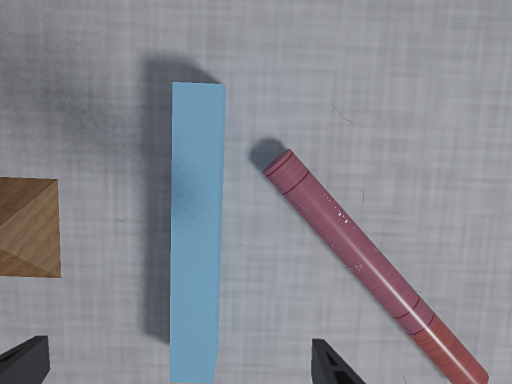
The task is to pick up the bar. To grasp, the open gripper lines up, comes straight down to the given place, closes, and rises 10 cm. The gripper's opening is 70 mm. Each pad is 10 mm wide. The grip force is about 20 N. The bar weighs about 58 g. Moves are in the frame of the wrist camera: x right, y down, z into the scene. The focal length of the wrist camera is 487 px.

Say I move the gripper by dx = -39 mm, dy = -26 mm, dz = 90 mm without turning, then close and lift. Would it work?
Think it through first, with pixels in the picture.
Open fingertips: [48, 230] and [203, 232]
Their height above the table: 4 mm
Way in: a finger hits the bar at [205, 258].
Answer: No

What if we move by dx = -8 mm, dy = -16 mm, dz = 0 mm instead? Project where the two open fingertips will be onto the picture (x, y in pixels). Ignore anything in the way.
[19, 294] and [281, 297]
